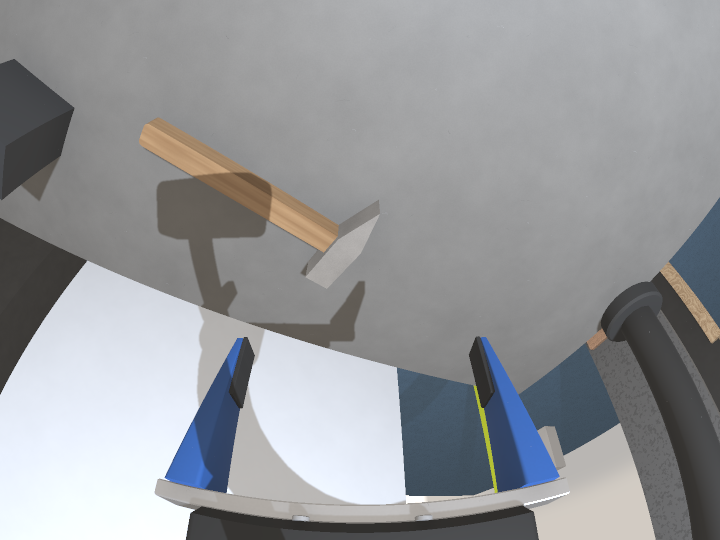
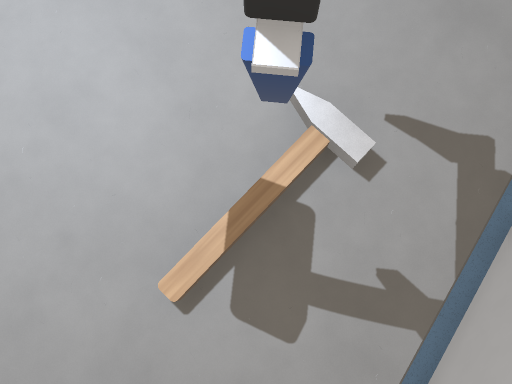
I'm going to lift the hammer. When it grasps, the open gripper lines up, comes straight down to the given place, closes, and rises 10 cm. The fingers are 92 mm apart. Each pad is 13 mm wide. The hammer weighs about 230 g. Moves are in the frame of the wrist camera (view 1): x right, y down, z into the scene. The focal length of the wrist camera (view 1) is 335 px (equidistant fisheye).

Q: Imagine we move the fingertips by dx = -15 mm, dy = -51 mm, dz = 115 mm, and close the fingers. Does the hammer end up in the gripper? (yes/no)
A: yes

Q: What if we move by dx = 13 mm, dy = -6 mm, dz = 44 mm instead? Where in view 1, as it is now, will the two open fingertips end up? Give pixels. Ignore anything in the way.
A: (299, 317) and (467, 315)
